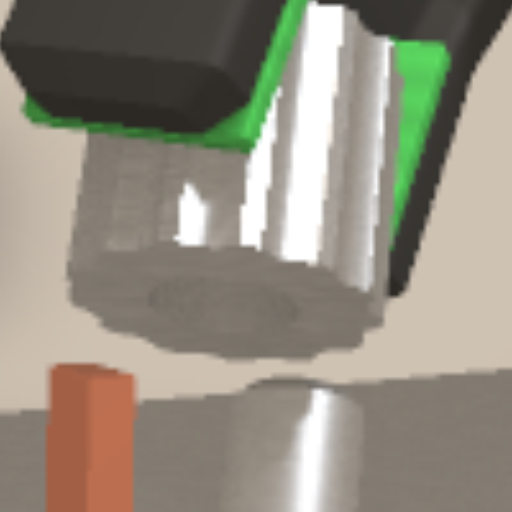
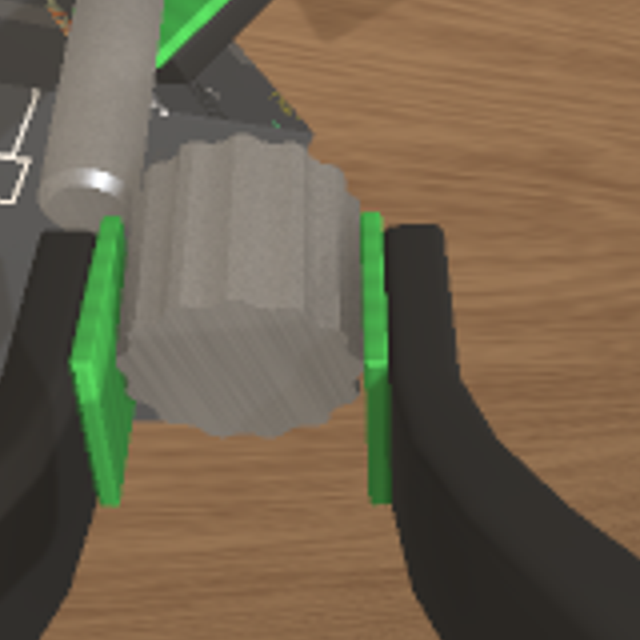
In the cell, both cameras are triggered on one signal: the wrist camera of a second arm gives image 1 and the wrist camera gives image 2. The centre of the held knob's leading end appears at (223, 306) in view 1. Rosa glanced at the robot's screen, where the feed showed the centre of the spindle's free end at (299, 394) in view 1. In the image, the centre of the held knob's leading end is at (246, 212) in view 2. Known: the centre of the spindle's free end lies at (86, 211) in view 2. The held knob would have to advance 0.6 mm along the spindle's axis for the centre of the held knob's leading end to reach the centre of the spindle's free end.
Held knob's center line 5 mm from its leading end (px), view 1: (233, 225)
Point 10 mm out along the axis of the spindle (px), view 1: (313, 247)
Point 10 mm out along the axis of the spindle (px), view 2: (72, 310)
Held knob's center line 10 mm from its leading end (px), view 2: (242, 312)
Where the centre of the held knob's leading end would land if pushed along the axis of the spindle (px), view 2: (246, 206)
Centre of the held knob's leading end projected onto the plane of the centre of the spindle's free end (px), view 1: (222, 316)

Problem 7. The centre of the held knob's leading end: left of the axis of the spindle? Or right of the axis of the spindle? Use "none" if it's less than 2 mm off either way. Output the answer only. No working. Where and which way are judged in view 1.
Left

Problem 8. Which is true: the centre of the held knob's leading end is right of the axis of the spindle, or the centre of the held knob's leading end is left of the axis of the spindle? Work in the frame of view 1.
Left

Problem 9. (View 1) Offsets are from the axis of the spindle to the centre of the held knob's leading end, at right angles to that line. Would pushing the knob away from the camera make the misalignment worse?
No

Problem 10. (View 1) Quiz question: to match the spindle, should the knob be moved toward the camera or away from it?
Away from it

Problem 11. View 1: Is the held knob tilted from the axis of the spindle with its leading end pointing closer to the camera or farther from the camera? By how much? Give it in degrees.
0°

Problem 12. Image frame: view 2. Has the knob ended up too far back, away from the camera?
No

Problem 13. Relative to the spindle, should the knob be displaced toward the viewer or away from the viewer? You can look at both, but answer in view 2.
Away from the viewer
